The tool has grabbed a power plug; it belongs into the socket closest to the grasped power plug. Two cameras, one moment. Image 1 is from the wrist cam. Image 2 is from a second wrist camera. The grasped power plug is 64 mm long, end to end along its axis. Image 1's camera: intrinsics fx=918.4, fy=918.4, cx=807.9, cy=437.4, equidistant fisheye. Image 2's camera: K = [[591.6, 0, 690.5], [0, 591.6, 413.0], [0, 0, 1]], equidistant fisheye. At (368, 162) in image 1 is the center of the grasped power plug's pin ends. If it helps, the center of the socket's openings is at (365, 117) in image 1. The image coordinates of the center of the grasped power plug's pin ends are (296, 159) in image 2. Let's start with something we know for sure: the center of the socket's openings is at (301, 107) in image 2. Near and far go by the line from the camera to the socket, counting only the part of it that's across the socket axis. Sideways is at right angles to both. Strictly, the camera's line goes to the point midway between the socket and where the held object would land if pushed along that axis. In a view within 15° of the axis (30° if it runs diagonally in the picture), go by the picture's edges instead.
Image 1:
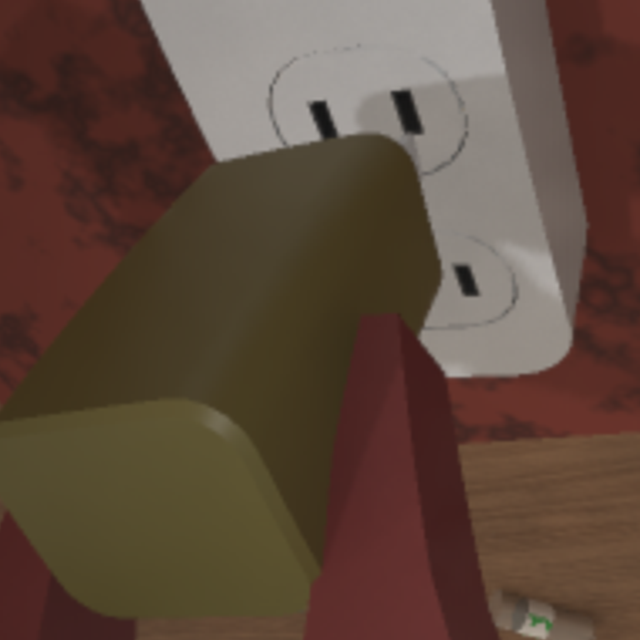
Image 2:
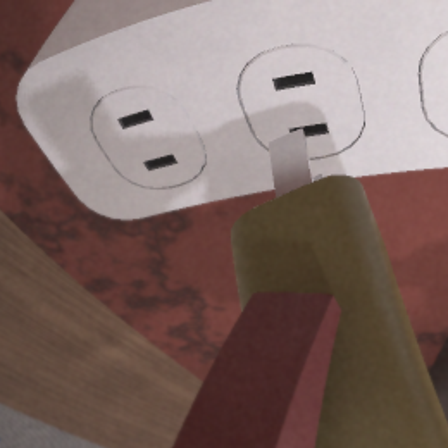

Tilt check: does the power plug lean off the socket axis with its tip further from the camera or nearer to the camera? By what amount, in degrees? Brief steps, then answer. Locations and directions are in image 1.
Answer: If it were straight, the power plug would be seen about 45° from end-on
It's seen about 30° from end-on
Its back end leans 45 - 30 = 15° nearer to the camera, so its tip points further from the camera
=> further, 15 degrees
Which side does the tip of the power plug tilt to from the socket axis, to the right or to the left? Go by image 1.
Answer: right
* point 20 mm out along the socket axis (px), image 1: (321, 220)
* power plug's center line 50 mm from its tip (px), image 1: (203, 411)
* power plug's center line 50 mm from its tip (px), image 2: (361, 416)
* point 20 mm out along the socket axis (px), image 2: (281, 190)
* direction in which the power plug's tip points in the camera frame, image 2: [-0.45, -0.88, 0.14]
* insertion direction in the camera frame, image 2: [-0.20, -0.94, 0.27]
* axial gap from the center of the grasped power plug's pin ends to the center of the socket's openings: 10.0 mm
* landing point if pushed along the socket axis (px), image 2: (306, 120)
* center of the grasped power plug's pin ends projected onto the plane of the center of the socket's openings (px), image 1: (388, 114)
